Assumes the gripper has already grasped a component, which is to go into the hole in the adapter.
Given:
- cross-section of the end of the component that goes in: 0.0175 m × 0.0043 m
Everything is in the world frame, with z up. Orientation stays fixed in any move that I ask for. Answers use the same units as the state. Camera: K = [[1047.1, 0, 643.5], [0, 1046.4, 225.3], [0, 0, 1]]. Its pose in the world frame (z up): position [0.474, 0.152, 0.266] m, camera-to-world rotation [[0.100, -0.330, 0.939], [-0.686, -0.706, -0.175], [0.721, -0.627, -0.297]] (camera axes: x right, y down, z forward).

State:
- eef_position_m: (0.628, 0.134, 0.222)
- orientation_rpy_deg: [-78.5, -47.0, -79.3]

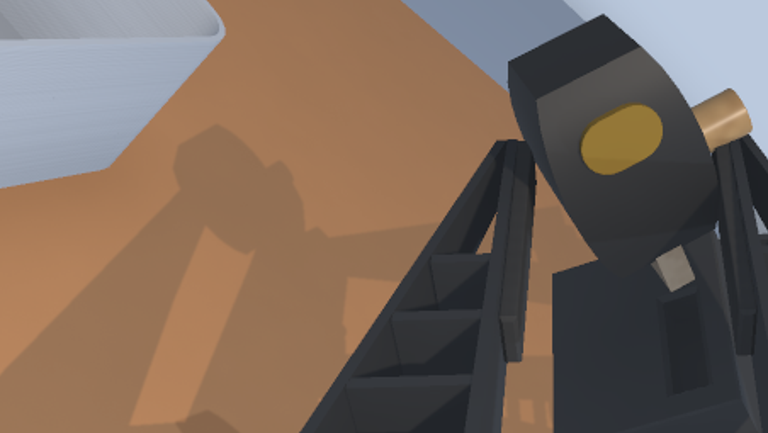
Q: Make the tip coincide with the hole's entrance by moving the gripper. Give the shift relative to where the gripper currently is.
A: (-0.005, -0.010, -0.005)
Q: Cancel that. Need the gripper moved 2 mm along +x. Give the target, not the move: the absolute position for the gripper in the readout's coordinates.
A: (0.630, 0.134, 0.222)
